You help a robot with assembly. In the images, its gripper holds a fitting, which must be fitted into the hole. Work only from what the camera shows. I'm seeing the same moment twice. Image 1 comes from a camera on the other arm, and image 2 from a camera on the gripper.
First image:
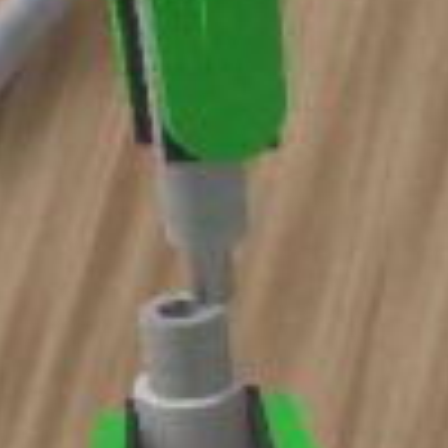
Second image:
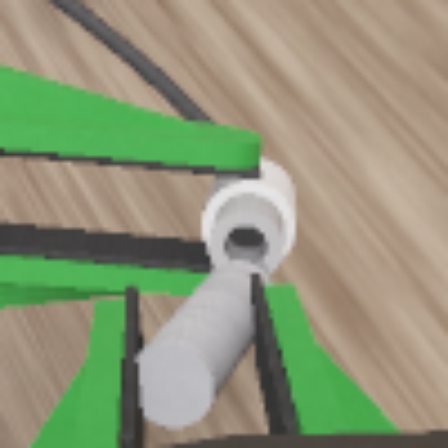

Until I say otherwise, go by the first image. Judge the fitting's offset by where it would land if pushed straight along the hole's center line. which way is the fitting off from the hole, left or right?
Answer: right
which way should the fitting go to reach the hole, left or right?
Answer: left
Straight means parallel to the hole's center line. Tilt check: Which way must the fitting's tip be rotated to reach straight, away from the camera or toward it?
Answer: The tip must be rotated 10° toward the camera.
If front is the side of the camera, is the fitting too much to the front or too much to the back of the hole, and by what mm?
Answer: Too much to the back, 1.6 mm.
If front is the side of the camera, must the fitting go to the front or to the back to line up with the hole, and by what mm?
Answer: To the front, 1.6 mm.
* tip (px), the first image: (214, 293)
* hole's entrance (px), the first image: (181, 307)
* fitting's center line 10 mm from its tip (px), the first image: (206, 215)
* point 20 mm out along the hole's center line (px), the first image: (161, 133)
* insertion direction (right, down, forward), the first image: [0.13, 0.90, 0.42]
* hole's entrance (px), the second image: (245, 247)
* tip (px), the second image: (253, 277)
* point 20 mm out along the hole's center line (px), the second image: (238, 298)
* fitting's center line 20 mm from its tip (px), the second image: (216, 326)
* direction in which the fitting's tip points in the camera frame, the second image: [0.32, -0.25, 0.91]
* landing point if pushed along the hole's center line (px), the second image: (253, 276)
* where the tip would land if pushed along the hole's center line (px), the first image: (214, 298)
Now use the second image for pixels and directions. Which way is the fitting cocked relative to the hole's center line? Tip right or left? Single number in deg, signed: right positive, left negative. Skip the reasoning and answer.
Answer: 10
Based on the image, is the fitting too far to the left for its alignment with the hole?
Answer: No
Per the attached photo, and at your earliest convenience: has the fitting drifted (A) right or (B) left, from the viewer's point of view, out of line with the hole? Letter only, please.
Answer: A
